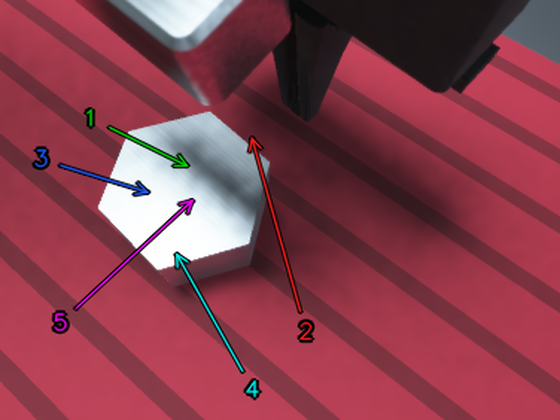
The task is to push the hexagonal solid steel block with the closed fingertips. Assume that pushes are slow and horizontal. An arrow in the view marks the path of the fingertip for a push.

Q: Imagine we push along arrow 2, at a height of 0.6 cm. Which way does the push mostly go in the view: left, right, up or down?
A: up

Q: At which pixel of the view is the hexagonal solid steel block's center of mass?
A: [190, 200]

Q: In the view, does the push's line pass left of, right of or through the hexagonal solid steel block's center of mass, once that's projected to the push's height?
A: Right of it

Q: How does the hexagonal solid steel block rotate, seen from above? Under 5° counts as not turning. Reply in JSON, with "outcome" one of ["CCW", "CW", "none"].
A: {"outcome": "CCW"}
